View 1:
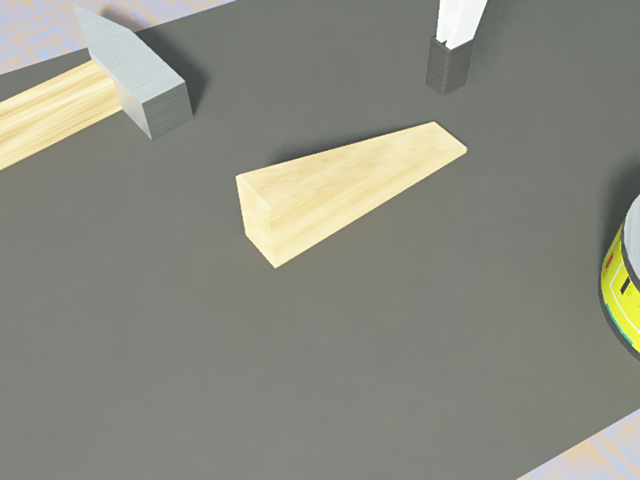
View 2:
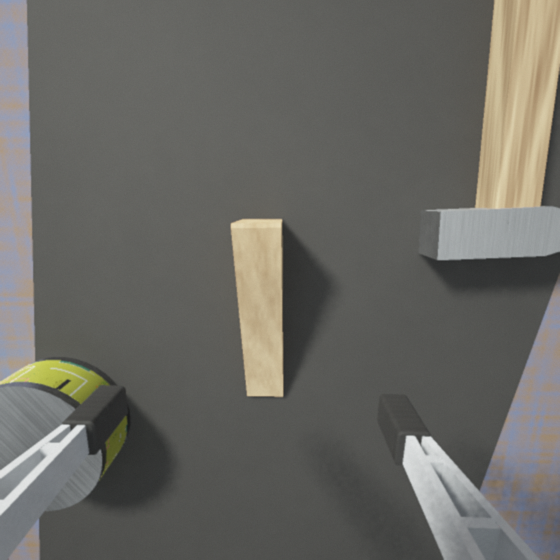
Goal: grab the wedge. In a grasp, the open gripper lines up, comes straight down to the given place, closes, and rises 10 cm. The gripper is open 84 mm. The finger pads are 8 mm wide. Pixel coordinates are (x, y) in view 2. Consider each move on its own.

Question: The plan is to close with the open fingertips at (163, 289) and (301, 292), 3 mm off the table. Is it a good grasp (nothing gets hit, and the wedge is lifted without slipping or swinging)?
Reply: Yes.

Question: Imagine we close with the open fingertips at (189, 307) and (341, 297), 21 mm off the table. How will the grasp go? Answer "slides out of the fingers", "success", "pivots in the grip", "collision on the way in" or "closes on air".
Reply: success

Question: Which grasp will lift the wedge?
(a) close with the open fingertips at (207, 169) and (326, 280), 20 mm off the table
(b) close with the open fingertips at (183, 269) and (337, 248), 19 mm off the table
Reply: (b)

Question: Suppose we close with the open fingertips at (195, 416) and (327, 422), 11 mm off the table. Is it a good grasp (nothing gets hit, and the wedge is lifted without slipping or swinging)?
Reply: No

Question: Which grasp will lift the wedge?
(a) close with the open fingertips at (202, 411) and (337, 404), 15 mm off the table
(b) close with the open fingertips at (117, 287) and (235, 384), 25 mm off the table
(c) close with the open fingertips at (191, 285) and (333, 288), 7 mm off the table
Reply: (c)

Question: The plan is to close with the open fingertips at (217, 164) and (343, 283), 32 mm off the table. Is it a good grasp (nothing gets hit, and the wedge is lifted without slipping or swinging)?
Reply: No
